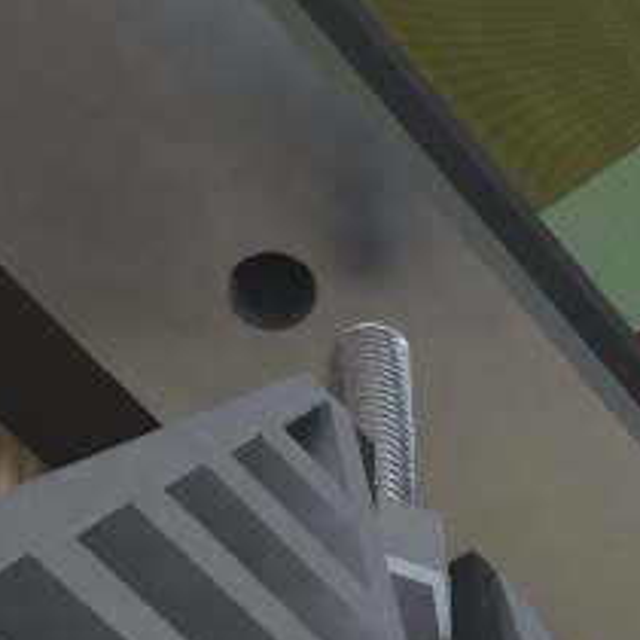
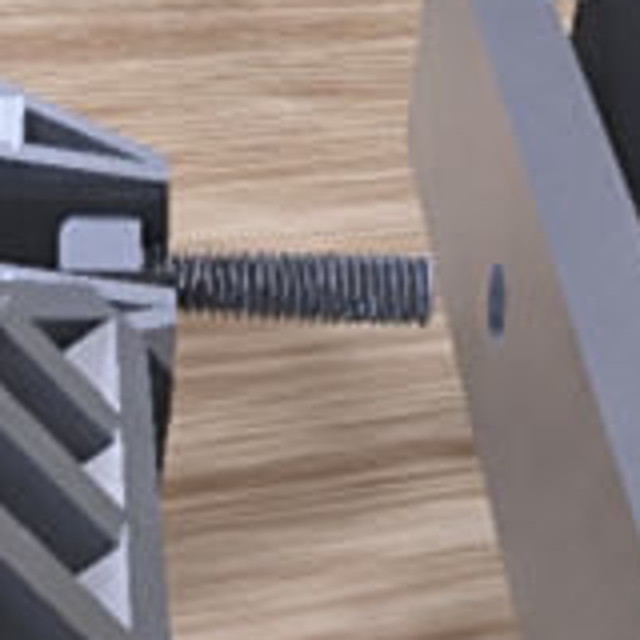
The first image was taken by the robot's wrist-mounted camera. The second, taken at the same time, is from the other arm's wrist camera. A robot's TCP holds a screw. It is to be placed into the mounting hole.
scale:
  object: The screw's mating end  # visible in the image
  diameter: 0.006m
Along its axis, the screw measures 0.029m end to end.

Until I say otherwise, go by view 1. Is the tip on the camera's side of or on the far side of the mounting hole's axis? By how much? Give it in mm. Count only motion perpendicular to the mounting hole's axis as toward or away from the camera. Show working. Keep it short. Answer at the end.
View 1: tip at (370, 356), mounting hole at (271, 291)
View 2: tip at (428, 291), mounting hole at (496, 302)
Let g be the gap along the axis, d the offset away from view 1's camera, and s the offset to the right in view 1
s ≈ 7.3 mm
In view 1 it looks 4.0 mm out along the axis: 0.51 g + 0.86 d - 0.05 s = 4.0
In view 2 it looks 5.3 mm out along the axis: 0.98 g - 0.05 d - 0.21 s = 5.3
Solving: g = 7.0 mm, d = 0.9 mm
So: Far side, 0.9 mm
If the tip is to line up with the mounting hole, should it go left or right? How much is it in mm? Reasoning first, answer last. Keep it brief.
Tip at (370, 356), mounting hole at (271, 291)
Gap along the axis ≈ 7.0 mm
Pushed straight in, it lands at (368, 305)
Its miss has a component of 97.5 px right
Scale that way ≈ 13.43 px/mm
Offset = 97.5 / 13.43 = 7.3 mm
So: Left, 7.3 mm
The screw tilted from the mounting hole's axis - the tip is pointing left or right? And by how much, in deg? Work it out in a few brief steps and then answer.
Tip at (370, 356)
10 mm back along its center line: (368, 435)
If it were straight, that would be at (371, 438)
The difference has a component of 3.4 px left
At about 15.2 px/mm, that's 3.4 / 15.2 = 0.2 mm
Its rear end leans asin(0.2 / 10) = 1° that way, so its tip points right
So: Right, 1°
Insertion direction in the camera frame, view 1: [0.02, -0.49, 0.87]
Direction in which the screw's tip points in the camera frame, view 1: [0.04, -0.48, 0.88]
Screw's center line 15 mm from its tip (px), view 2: (238, 285)
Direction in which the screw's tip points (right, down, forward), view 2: [1.00, 0.03, 0.08]
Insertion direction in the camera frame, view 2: [0.99, 0.01, 0.10]
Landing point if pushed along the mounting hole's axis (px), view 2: (516, 292)
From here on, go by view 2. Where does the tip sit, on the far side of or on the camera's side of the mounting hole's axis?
Camera's side
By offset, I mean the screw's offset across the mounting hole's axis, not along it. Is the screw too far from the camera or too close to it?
Too close to the camera, by 7.3 mm.
